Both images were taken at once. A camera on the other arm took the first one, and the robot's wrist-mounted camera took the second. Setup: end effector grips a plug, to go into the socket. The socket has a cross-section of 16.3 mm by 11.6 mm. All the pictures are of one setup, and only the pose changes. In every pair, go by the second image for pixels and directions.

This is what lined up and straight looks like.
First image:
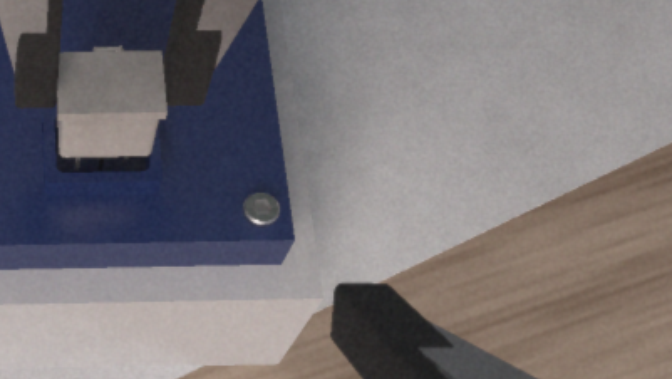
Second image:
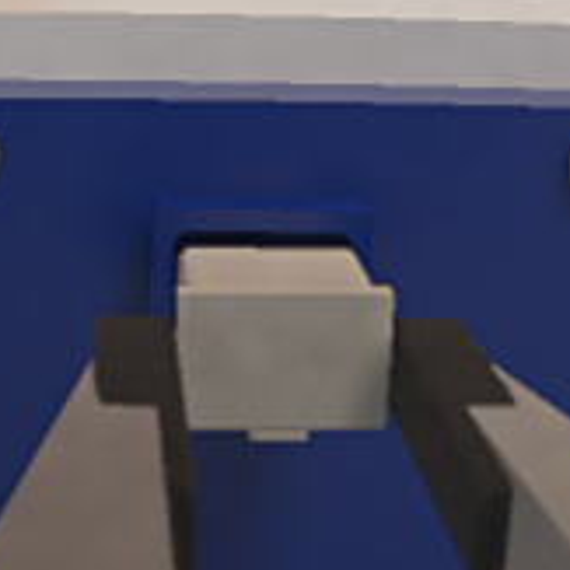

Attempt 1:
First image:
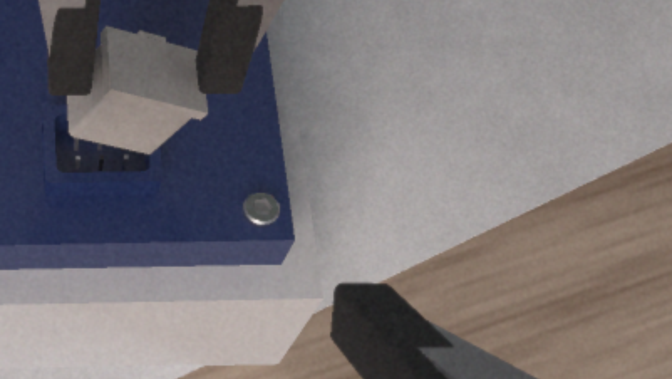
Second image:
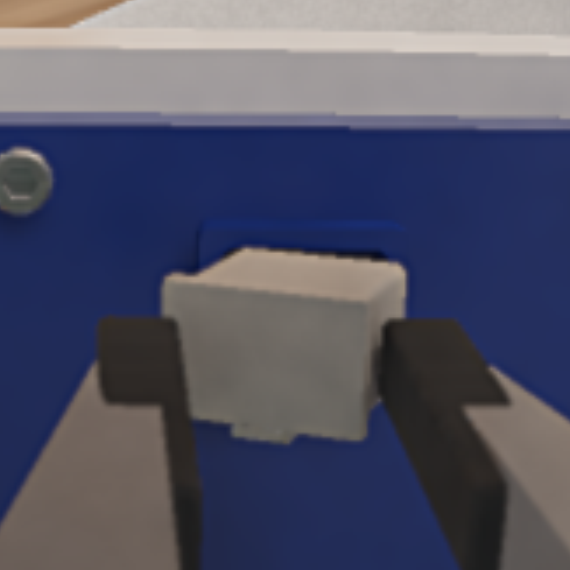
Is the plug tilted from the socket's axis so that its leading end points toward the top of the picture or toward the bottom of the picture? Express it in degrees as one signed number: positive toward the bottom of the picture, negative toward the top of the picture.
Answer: -1
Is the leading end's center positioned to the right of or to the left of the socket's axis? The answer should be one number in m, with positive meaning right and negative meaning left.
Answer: 0.000
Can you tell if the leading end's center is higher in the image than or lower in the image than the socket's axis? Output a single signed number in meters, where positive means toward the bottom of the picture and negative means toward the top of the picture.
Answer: -0.002
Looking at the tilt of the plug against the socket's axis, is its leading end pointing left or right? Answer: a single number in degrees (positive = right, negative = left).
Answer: +25
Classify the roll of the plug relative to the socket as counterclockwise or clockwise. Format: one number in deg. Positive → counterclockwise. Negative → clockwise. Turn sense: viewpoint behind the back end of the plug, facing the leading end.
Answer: 0
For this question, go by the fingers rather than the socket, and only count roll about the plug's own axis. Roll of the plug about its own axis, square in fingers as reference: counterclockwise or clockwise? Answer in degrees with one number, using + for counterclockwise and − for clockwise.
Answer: 0
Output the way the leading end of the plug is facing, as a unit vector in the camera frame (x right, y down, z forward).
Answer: [0.42, -0.18, 0.89]

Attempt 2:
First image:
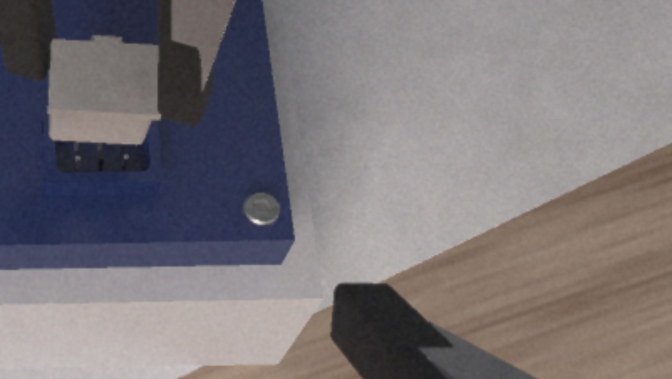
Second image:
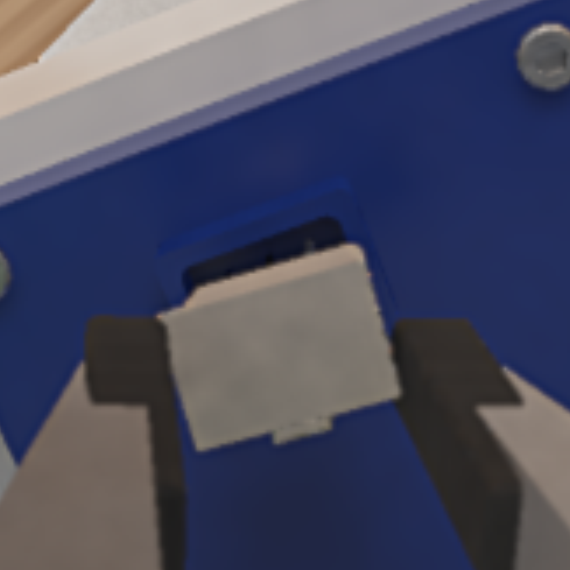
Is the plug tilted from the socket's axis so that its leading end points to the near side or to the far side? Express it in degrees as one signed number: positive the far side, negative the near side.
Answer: +9
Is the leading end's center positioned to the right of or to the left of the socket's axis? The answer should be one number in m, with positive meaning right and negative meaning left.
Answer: +0.001
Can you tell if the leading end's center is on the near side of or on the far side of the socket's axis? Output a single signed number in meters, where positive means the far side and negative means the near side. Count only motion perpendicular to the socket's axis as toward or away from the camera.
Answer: -0.001
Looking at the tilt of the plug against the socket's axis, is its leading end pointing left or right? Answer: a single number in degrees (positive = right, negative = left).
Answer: +4
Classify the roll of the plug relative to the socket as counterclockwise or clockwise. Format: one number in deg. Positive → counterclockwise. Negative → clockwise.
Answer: -4
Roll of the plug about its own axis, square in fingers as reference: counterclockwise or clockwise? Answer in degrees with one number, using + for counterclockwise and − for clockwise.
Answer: +18
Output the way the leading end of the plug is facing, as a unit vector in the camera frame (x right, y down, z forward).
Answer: [0.18, -0.11, 0.98]
